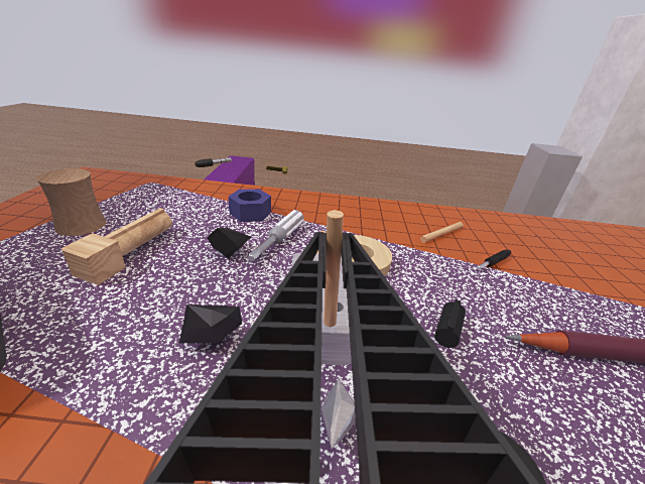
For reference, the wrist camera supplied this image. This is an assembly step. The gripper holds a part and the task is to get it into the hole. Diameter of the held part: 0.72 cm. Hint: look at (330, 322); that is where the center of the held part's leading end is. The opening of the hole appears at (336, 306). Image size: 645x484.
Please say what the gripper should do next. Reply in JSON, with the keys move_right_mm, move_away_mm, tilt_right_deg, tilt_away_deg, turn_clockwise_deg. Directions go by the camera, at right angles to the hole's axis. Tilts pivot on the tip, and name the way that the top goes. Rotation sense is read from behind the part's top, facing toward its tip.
{"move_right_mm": 2.6, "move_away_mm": 20.5, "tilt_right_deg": 4, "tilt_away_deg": 2, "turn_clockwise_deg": 0}
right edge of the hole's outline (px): (343, 307)
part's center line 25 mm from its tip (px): (331, 286)
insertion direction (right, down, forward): [-0.09, 0.85, 0.52]
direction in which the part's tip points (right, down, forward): [-0.02, 0.84, 0.54]
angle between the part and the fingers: 90 deg
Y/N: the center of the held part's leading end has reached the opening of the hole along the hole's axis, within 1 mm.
no
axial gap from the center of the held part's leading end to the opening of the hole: 6.9 mm
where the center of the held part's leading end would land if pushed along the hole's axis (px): (328, 330)
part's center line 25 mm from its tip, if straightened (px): (334, 286)
